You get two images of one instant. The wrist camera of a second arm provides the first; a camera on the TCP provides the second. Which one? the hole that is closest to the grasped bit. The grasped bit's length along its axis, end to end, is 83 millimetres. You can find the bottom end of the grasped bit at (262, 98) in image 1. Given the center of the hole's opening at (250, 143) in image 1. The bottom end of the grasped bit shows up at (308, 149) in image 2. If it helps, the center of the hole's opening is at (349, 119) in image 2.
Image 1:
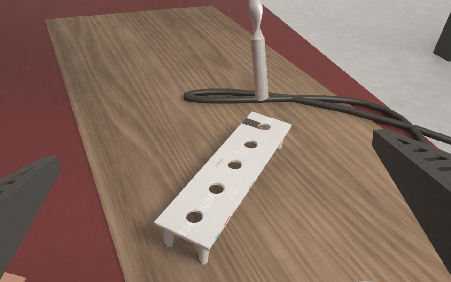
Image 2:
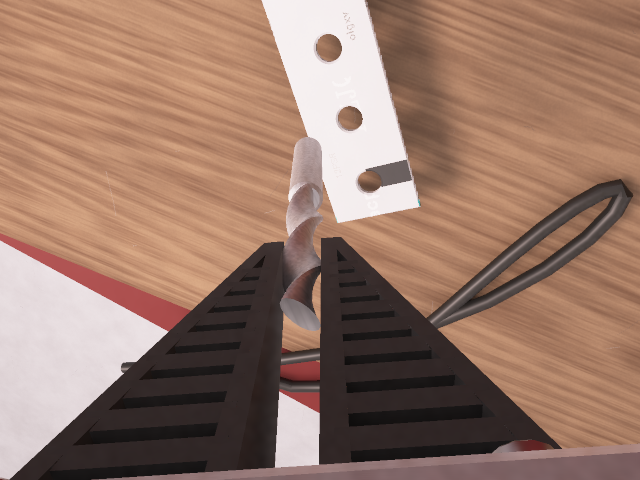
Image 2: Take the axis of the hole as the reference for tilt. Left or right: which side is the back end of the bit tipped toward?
Right
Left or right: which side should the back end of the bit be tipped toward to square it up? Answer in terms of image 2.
Left
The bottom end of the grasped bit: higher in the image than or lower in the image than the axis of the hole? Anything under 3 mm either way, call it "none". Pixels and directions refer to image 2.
none
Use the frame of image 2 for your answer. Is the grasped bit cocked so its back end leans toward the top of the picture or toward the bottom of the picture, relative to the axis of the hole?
Up
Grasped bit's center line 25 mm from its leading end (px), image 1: (259, 58)
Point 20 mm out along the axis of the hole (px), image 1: (253, 119)
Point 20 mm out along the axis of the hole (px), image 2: (339, 136)
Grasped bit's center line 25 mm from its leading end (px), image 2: (306, 180)
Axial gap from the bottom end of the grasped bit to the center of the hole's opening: 39 mm
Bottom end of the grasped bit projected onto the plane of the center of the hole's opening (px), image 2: (334, 112)
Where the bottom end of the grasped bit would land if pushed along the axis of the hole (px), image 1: (254, 148)
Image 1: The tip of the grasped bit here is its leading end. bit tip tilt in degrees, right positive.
12
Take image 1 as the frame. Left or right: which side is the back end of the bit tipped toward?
Left
